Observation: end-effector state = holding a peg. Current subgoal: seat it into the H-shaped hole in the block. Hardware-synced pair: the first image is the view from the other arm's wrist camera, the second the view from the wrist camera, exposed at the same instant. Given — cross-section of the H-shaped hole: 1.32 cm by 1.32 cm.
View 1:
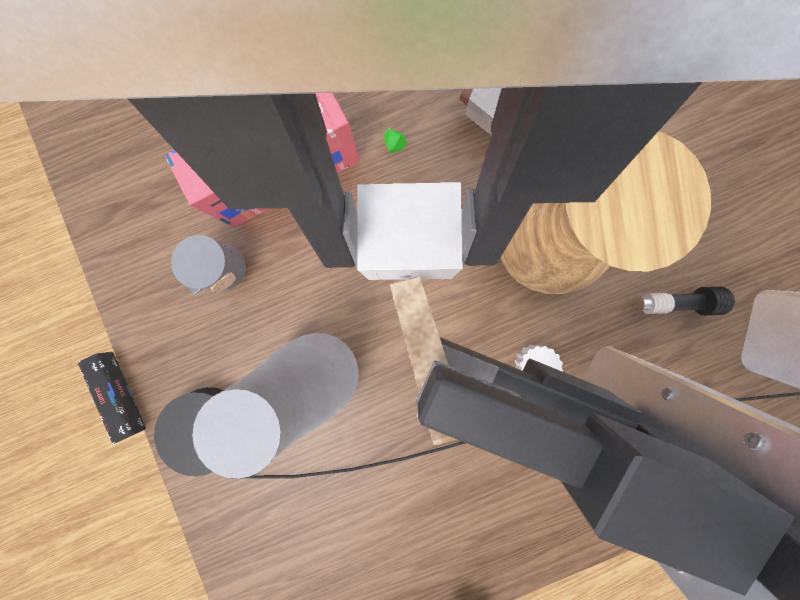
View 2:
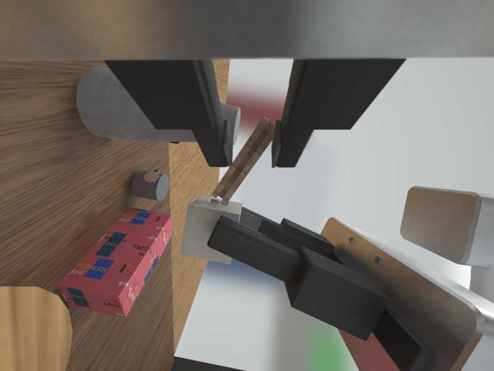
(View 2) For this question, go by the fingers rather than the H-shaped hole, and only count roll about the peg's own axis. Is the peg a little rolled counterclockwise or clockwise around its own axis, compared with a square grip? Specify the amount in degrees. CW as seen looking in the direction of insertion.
clockwise, 6 deg
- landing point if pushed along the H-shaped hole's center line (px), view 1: (405, 275)
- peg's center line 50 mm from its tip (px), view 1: (444, 415)
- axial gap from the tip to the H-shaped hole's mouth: 4.6 mm
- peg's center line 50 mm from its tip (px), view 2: (264, 133)
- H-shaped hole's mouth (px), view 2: (218, 201)
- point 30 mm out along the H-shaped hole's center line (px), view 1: (394, 351)
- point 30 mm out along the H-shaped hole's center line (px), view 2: (226, 158)
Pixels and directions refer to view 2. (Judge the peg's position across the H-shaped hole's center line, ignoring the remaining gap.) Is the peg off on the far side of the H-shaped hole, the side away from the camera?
No
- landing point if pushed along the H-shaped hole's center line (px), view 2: (219, 203)
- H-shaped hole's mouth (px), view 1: (394, 275)
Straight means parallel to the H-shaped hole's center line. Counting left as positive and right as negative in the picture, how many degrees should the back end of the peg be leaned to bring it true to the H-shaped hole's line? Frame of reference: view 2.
22°
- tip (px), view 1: (405, 286)
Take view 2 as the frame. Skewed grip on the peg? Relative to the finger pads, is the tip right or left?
left
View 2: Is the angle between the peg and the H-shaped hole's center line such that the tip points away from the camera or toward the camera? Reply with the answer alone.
away
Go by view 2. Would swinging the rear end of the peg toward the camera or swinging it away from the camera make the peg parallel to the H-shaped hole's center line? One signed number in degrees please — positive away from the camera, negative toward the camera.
18
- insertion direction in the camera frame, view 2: [-0.19, 0.98, 0.09]
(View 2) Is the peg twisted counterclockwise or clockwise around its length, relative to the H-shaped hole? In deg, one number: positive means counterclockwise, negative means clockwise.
0
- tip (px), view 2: (220, 196)
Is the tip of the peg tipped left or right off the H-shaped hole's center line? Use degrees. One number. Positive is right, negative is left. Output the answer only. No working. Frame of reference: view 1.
-14
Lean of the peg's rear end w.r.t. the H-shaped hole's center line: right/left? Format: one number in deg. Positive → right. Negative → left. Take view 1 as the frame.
14
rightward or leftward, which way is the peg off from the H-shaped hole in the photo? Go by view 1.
rightward
